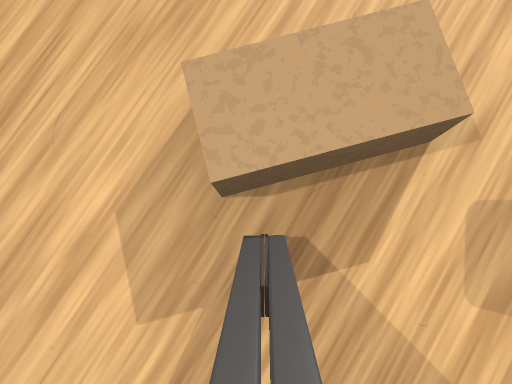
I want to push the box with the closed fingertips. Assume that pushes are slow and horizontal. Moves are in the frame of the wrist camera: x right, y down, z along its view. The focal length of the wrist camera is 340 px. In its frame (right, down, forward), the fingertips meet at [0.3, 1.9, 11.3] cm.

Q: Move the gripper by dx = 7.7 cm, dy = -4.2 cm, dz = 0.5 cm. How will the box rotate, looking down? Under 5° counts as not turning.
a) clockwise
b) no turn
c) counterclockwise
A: b

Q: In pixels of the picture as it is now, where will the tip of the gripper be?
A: [485, 125]
